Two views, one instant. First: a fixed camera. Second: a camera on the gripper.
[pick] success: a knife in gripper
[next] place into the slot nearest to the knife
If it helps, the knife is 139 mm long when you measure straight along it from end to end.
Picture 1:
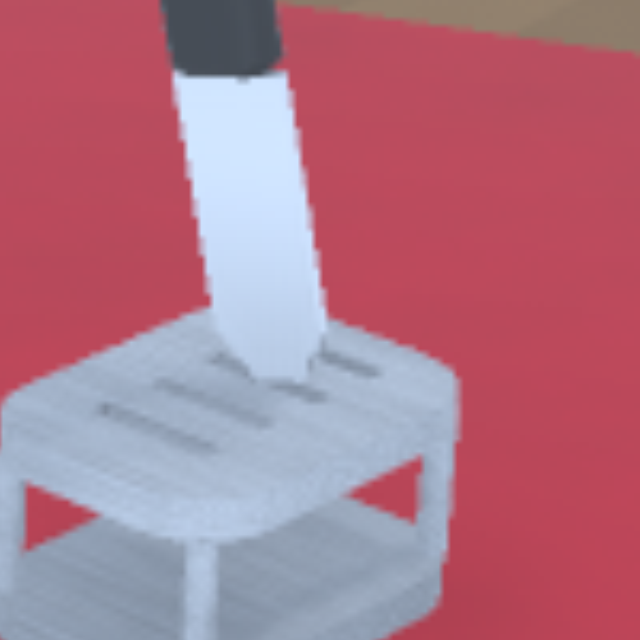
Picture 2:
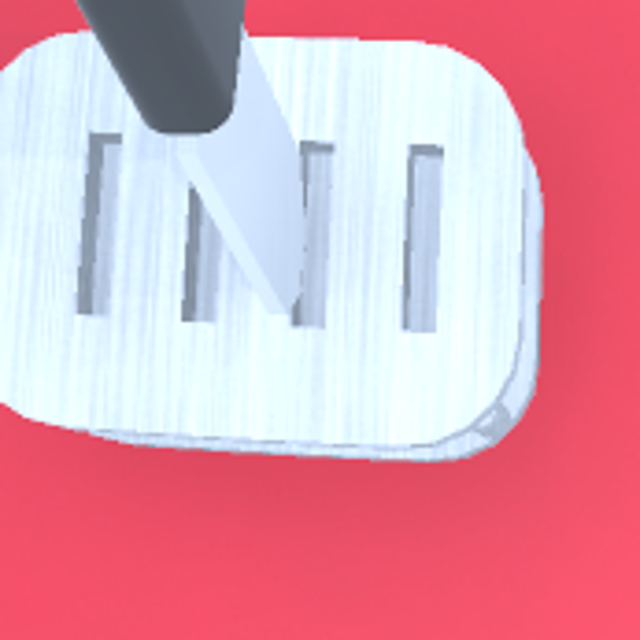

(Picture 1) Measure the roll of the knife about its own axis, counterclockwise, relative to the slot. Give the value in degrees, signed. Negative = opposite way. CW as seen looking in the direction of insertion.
2
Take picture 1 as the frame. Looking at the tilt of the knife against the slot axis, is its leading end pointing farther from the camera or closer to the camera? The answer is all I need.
closer
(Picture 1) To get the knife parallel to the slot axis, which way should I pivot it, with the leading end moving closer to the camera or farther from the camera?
farther
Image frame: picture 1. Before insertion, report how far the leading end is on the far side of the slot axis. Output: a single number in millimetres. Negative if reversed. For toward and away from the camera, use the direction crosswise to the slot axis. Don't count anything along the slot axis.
-3.0
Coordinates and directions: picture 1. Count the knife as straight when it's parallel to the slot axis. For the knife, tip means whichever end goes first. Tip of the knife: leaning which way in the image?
Right
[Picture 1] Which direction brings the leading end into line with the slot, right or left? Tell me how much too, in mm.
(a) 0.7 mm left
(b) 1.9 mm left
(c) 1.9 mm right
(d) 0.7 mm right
b
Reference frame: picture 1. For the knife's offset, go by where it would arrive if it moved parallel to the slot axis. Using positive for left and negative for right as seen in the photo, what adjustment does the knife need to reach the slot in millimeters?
+1.9 mm
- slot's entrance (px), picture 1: (267, 378)
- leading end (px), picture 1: (279, 379)
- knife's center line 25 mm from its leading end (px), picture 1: (254, 226)
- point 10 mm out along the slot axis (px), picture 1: (271, 319)
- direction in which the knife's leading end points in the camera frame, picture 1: [0.20, 0.94, 0.28]
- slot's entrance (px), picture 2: (311, 233)
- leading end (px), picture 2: (298, 259)
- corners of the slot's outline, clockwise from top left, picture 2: (299, 140), (334, 142), (325, 328), (289, 326)
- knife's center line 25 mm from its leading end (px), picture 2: (252, 169)
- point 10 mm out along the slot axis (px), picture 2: (296, 219)
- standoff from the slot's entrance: 1.2 mm
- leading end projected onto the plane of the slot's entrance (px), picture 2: (300, 260)
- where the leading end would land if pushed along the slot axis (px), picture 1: (279, 386)
